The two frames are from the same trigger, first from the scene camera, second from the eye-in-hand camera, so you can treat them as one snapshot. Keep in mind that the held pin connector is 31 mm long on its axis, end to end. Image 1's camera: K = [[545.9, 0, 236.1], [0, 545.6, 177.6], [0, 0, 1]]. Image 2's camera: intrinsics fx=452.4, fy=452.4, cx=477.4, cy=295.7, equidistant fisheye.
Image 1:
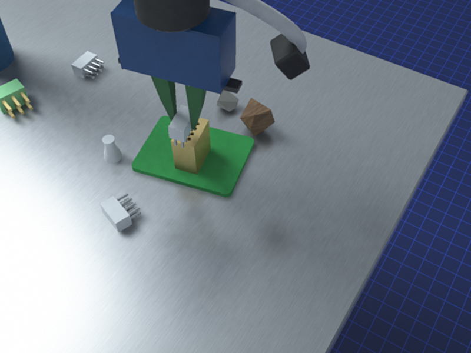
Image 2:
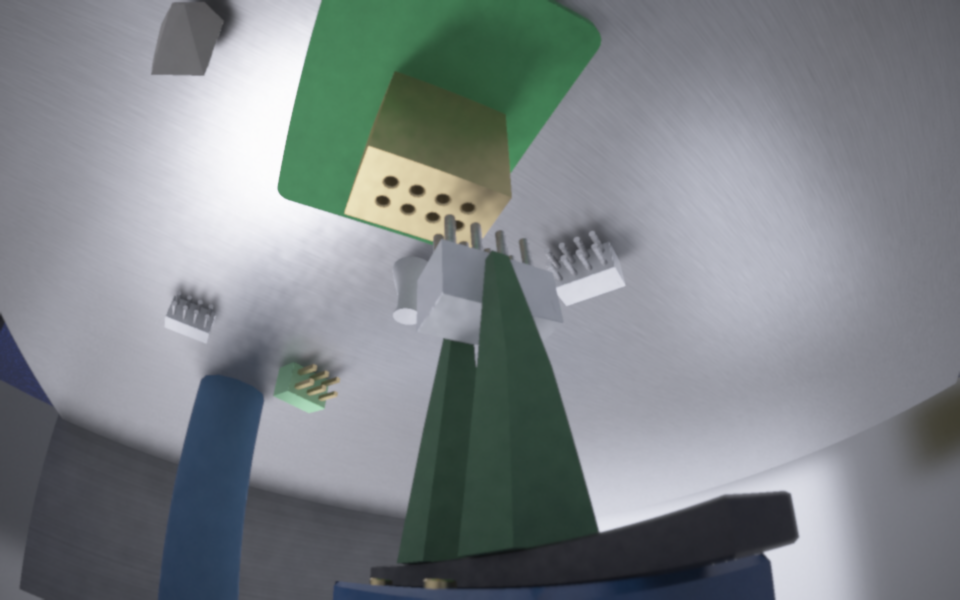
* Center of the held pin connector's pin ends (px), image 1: (183, 137)
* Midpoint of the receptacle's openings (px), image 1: (190, 130)
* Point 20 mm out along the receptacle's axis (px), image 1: (188, 117)
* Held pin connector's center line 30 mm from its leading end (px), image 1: (182, 118)
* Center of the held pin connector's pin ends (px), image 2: (481, 239)
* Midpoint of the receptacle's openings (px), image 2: (425, 204)
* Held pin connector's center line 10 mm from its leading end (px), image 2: (484, 264)
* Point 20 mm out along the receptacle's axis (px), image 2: (418, 255)
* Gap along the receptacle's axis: 0.7 cm
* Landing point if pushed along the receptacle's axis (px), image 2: (481, 221)
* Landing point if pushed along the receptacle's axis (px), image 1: (184, 141)
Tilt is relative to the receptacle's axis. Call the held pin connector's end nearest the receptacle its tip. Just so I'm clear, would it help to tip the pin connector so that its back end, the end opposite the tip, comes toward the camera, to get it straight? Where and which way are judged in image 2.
No
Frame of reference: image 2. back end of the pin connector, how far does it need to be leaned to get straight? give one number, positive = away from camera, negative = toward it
+3°
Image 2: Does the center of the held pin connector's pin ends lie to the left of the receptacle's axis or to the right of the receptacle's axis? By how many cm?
Right, 1.7 cm
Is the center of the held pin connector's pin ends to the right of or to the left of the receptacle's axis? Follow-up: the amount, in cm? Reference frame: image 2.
Right, 1.7 cm
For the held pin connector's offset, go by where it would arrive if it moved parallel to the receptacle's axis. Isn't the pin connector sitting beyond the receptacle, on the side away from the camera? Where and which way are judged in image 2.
Yes
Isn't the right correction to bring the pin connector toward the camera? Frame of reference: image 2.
Yes
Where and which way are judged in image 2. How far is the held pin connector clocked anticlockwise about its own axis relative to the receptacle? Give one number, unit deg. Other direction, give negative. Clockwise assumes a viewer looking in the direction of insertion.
-1
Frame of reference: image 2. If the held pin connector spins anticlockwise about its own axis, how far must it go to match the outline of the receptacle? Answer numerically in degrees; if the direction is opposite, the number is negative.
+1
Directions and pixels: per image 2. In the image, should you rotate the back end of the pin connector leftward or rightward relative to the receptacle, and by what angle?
Leftward, 4°
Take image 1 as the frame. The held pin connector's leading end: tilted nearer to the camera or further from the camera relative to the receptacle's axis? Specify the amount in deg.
Further, 4°
